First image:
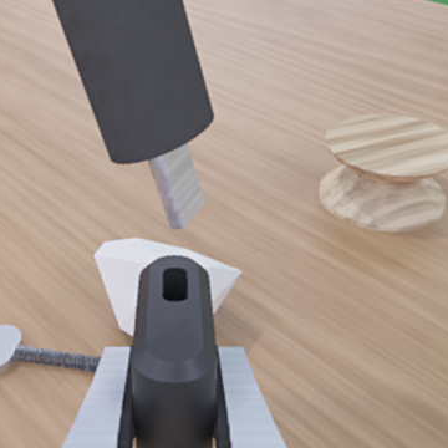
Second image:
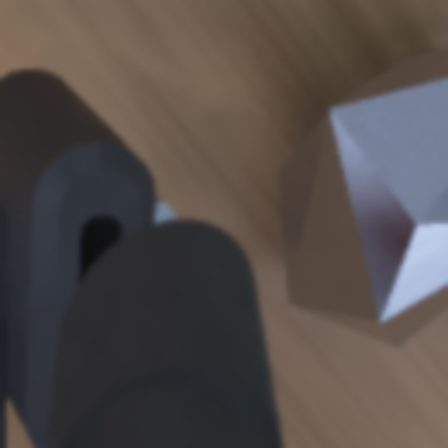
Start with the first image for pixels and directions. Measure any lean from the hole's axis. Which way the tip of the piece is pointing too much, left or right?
It points too much to the right.

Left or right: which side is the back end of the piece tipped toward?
Left

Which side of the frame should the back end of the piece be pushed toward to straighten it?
Right

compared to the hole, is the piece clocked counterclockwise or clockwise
clockwise

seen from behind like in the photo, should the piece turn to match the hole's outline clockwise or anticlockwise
anticlockwise

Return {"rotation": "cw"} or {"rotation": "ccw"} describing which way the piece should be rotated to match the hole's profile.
{"rotation": "ccw"}

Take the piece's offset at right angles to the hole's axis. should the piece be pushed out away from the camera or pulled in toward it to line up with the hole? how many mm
pulled in toward the camera, 3.4 mm

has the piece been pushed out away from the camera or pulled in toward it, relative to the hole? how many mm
pushed out away from the camera, 3.4 mm

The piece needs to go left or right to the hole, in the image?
Left

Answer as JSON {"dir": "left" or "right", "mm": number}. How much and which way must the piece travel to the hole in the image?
{"dir": "left", "mm": 2.0}

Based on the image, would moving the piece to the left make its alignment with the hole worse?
No
